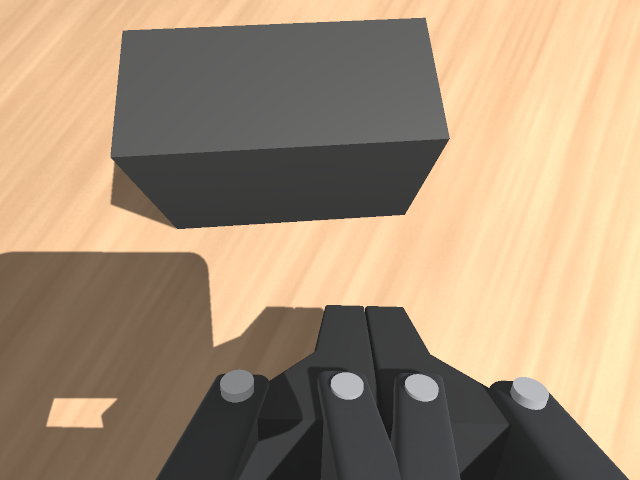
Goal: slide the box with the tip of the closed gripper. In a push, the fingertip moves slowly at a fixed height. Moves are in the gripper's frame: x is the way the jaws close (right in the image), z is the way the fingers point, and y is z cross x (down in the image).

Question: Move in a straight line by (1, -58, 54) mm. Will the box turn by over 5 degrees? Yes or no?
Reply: Yes
